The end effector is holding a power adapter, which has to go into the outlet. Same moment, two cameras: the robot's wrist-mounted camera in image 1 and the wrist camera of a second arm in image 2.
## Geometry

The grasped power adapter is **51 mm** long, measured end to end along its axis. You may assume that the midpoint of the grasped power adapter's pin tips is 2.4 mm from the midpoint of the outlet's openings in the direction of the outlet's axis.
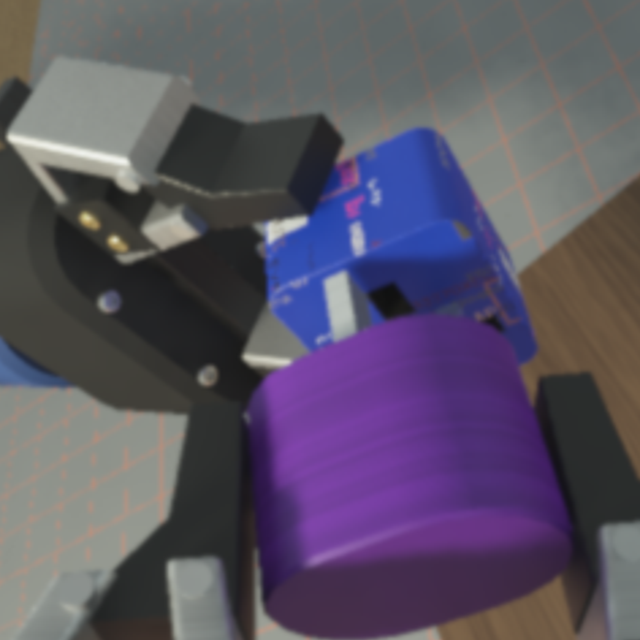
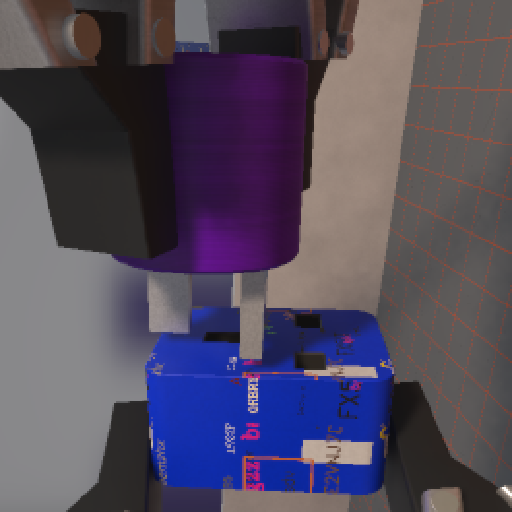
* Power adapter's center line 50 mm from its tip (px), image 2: [207, 64]
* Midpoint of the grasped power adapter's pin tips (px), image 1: [365, 309]
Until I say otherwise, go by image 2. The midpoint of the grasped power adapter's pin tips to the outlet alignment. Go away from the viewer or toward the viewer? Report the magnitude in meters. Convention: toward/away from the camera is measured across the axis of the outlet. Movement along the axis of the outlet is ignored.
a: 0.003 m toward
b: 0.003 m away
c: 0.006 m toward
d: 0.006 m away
b
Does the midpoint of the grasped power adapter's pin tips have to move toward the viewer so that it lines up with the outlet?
No
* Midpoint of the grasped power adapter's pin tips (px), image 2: [207, 332]
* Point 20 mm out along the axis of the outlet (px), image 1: [424, 415]
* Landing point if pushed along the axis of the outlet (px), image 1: [363, 298]
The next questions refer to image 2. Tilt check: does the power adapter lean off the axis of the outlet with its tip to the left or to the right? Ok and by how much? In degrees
Left, 1°
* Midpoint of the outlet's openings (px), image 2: [263, 338]
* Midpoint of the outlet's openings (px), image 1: [407, 324]
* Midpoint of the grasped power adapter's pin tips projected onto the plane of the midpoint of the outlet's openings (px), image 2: [208, 343]
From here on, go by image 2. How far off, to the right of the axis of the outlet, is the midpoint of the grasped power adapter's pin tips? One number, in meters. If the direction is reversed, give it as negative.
-0.012
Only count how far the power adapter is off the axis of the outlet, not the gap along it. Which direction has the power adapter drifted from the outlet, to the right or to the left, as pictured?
It has drifted to the left.
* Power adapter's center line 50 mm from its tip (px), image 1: [418, 582]
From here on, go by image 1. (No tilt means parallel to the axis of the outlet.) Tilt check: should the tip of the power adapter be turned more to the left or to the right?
right
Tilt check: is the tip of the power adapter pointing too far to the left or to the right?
left
